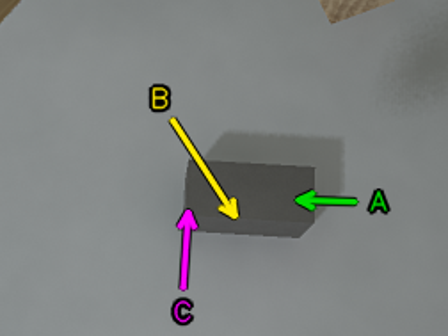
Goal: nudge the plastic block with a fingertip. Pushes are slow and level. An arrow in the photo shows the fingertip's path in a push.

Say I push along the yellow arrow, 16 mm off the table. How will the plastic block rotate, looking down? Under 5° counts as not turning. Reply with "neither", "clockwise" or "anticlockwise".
anticlockwise

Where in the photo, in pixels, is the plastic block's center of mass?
(245, 200)

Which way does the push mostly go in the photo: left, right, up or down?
down

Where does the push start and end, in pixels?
From (172, 120) to (234, 216)
